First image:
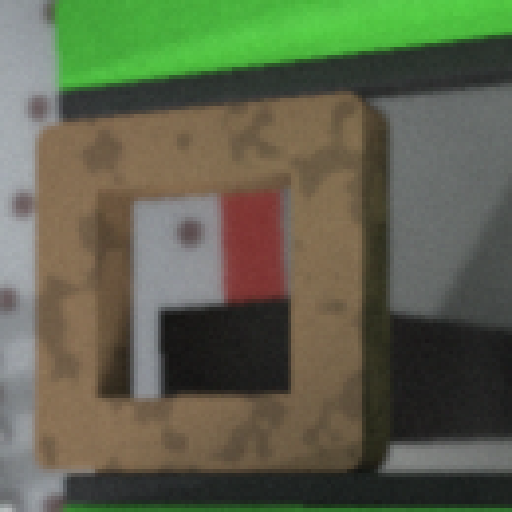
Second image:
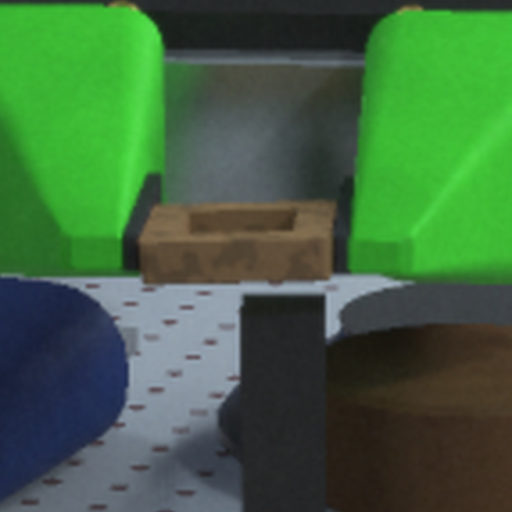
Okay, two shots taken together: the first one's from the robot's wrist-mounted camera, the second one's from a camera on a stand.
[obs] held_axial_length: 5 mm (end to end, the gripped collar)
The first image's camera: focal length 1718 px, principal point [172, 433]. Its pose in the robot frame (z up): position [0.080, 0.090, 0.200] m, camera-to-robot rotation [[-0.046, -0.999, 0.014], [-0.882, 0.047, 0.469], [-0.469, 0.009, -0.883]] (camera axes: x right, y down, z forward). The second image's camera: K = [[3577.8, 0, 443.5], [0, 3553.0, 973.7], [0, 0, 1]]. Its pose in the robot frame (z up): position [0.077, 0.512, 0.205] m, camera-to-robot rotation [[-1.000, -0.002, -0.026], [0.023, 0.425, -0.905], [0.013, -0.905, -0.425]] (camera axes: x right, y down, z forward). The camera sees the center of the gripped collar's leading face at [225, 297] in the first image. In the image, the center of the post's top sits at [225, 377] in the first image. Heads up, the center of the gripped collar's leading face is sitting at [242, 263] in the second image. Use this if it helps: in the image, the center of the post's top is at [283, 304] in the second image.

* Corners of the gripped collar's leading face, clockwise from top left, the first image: [75, 139], [391, 107], [391, 470], [73, 471]
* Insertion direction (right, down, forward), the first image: [0.47, -0.01, 0.88]
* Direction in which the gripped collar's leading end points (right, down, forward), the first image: [0.45, 0.03, 0.89]
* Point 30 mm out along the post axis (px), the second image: [281, 19]
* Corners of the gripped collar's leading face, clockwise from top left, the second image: [156, 246], [339, 241], [331, 282], [140, 286]
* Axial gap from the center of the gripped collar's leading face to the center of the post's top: 4 mm
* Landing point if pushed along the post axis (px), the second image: [242, 298]
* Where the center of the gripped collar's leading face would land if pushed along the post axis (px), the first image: [254, 301]
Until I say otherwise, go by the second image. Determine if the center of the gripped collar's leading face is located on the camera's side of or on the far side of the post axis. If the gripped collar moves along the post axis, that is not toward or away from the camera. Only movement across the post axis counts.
Far side
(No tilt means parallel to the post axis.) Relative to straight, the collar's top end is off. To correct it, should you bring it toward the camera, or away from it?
toward
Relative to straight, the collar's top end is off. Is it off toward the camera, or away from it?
away
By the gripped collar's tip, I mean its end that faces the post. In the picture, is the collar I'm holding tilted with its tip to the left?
No
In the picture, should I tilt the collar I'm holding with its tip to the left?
Yes
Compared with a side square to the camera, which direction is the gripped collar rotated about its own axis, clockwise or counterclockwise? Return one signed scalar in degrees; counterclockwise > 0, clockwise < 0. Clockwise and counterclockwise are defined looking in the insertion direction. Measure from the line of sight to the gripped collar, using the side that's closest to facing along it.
-4
